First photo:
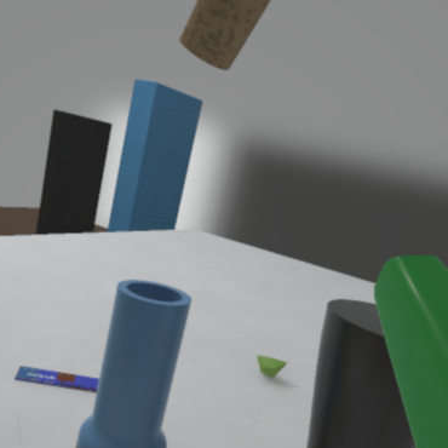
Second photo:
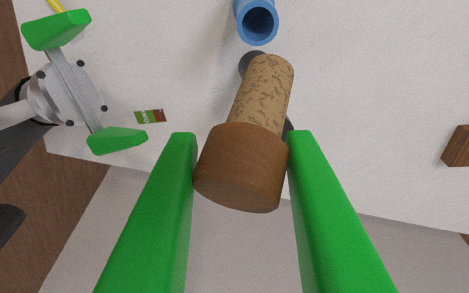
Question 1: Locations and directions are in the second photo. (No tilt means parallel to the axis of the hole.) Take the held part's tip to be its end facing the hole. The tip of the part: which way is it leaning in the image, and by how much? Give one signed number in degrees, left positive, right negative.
-16°
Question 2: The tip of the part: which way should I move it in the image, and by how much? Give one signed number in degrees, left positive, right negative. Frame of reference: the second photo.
16°
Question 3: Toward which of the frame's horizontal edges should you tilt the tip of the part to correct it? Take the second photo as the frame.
Toward the bottom edge
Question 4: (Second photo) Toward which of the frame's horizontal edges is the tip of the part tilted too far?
Toward the top edge
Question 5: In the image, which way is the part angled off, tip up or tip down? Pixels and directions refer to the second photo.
Tip up
